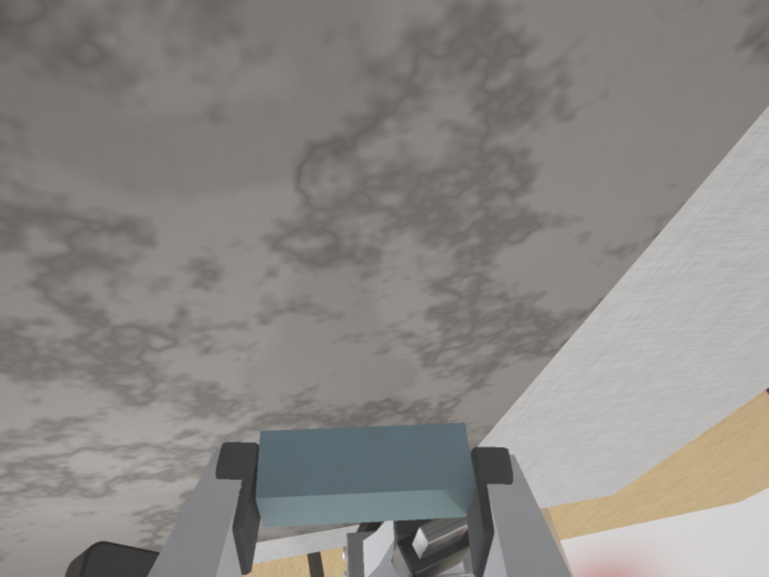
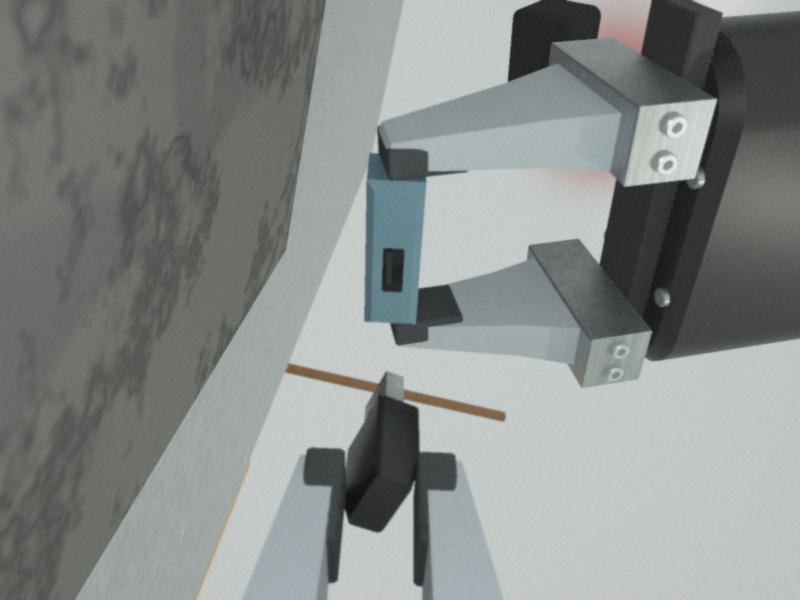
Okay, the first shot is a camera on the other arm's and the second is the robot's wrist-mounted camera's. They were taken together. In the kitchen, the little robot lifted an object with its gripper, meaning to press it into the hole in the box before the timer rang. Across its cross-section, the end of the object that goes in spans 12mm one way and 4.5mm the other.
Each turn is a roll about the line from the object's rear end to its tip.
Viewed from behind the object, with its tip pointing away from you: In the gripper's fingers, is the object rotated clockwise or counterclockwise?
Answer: Clockwise

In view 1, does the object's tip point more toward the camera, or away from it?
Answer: Toward

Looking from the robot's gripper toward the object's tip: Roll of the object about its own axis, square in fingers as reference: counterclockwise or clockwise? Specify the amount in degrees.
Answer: Clockwise, 22°
